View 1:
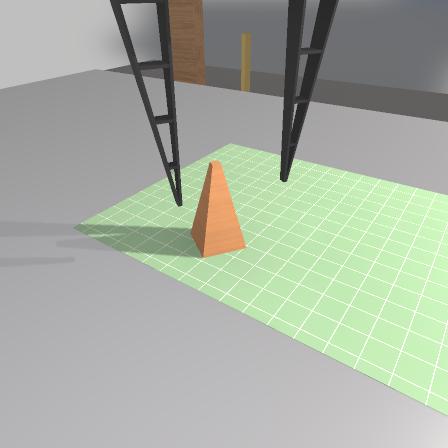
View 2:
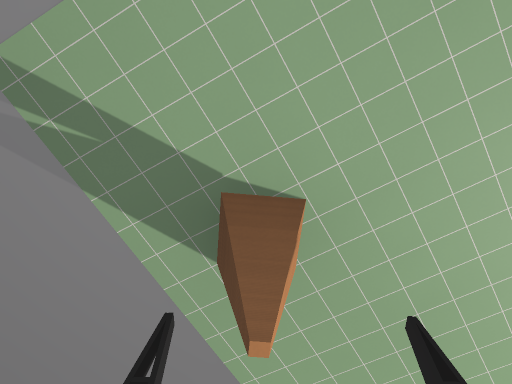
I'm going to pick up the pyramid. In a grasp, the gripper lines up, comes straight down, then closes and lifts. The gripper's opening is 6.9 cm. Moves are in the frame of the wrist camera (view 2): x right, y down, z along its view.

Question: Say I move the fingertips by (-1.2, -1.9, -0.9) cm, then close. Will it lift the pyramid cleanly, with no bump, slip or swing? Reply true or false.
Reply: false

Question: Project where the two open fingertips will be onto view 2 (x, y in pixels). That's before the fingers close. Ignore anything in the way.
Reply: (125, 260) and (373, 264)

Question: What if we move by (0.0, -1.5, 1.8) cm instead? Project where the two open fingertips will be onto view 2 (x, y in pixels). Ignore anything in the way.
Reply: (183, 259) and (388, 262)

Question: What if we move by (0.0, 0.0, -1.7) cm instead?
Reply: (162, 336) and (427, 340)

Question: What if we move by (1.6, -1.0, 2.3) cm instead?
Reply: (231, 272) and (430, 275)

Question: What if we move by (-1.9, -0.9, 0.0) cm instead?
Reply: (109, 288) and (340, 291)

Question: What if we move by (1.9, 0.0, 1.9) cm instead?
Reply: (240, 303) and (443, 306)

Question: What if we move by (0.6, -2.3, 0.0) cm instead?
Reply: (193, 240) and (425, 243)
